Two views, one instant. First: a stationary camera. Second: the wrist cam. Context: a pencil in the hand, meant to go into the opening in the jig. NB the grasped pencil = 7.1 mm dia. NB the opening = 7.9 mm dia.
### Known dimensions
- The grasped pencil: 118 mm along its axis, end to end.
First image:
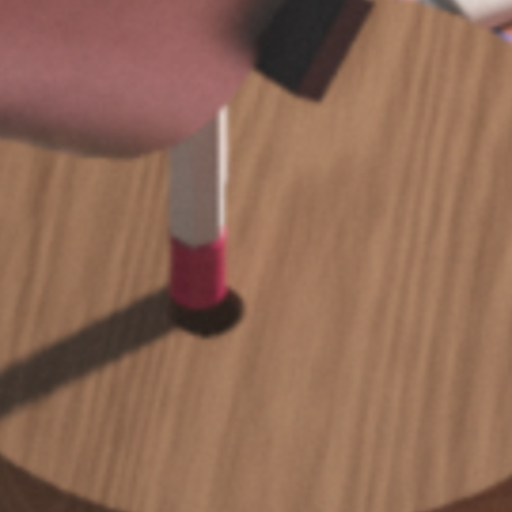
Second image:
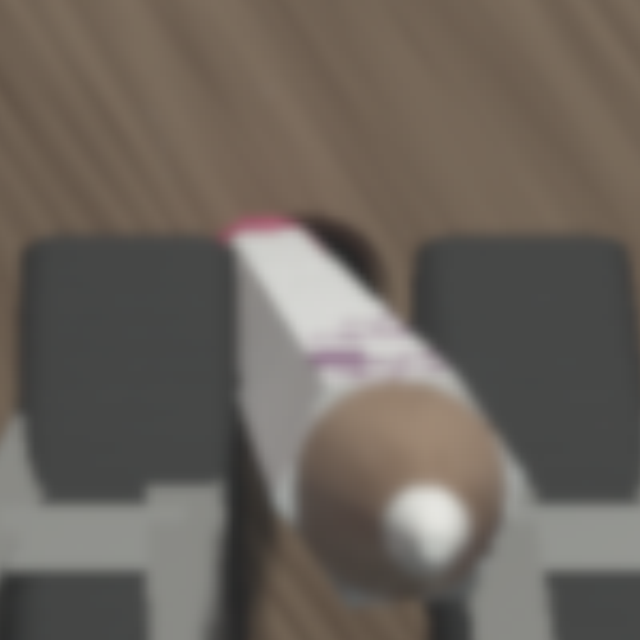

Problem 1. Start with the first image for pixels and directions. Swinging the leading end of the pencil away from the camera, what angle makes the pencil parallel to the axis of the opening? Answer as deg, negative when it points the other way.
0
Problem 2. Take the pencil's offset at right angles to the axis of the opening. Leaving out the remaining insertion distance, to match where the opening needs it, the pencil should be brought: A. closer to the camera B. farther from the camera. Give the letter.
A
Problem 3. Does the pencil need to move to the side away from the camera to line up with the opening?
No
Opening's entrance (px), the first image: (206, 309)
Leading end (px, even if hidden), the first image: (197, 293)
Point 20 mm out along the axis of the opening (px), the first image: (206, 195)
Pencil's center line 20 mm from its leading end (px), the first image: (197, 178)
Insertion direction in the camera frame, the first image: [-0.03, 0.73, 0.69]
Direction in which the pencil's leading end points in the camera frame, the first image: [-0.03, 0.73, 0.69]
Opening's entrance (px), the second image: (309, 299)
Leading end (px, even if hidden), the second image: (262, 278)
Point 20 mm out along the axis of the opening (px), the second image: (328, 323)
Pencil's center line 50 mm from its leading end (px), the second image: (304, 343)
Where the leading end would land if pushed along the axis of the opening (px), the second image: (262, 278)
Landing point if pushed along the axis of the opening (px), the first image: (197, 294)
